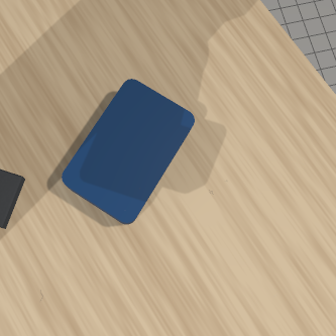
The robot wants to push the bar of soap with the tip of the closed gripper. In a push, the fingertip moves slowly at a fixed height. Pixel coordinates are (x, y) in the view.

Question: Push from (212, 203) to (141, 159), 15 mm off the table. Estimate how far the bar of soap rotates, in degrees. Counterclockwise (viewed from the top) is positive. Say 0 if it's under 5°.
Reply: 0
